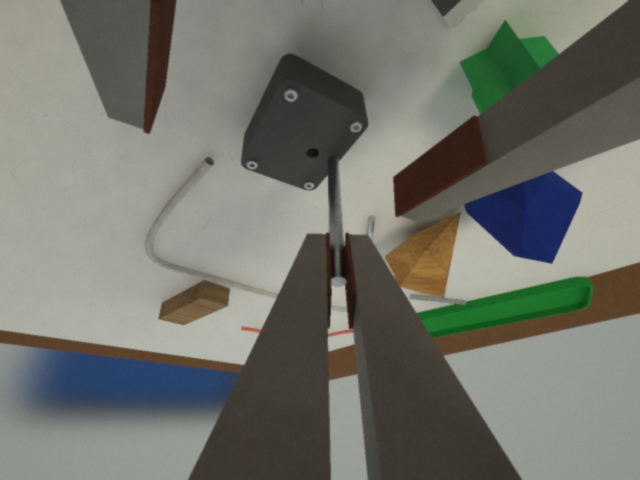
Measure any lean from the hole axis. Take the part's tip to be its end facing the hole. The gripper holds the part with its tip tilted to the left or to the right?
The tip is tilted to the right.

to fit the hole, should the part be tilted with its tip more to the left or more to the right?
left

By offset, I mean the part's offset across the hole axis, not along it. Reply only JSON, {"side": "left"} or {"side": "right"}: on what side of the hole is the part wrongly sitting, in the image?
{"side": "right"}

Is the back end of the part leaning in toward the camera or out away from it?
toward

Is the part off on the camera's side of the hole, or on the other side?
the other side

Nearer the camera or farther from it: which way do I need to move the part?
Nearer the camera.
